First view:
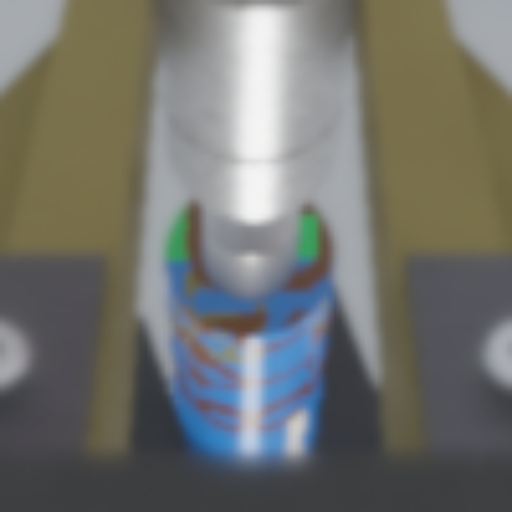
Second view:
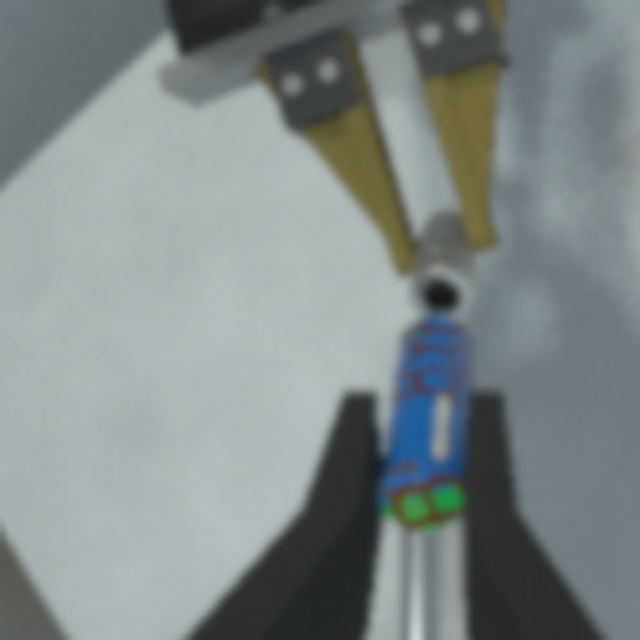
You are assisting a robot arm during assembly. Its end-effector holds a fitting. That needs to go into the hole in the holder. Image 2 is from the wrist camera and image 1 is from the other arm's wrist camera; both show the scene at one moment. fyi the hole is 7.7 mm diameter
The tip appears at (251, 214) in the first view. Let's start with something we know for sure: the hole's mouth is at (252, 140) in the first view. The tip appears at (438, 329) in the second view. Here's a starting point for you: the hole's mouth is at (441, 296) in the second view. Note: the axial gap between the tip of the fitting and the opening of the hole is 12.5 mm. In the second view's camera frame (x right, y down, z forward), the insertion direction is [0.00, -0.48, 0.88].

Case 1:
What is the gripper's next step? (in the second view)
It's lined up and straight, so guide it straight in.
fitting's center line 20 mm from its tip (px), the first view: (248, 314)
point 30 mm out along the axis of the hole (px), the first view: (247, 305)
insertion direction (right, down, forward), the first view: [0.01, -0.53, -0.85]
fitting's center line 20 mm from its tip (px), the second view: (432, 388)
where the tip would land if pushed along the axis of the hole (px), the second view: (442, 297)
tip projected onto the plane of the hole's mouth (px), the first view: (253, 138)
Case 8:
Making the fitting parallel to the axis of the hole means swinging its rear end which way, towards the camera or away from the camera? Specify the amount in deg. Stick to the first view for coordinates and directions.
0.1° towards
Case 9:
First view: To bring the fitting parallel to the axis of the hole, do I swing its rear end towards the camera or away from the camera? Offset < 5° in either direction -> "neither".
neither
